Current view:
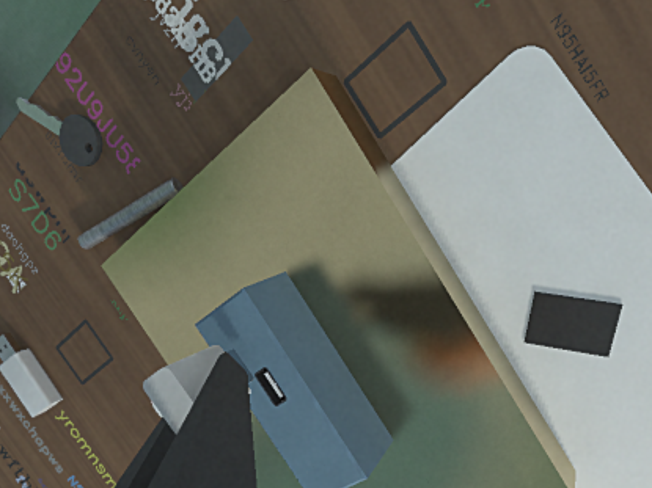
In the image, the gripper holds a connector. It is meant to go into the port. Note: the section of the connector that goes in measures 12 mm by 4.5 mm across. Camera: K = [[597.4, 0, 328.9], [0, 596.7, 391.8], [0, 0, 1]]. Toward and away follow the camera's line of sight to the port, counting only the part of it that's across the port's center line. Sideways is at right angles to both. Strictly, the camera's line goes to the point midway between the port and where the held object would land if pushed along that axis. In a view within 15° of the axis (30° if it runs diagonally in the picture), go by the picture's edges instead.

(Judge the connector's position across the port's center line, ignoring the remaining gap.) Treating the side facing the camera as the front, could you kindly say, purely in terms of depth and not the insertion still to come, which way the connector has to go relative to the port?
Toward the front

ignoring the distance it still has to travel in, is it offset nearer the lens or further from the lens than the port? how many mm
further from the lens, 1.3 mm

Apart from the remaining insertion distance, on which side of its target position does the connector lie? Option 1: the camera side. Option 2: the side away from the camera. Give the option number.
2

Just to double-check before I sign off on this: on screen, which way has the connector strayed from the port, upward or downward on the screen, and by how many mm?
Upward, 11.2 mm

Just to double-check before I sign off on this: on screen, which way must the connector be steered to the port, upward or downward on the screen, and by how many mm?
Downward, 11.2 mm

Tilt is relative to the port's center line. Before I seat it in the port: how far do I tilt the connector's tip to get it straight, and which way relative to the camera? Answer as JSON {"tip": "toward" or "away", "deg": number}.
{"tip": "toward", "deg": 9}

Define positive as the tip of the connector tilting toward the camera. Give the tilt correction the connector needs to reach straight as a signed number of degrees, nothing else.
9

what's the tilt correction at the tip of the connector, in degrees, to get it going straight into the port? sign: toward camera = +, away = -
+9°
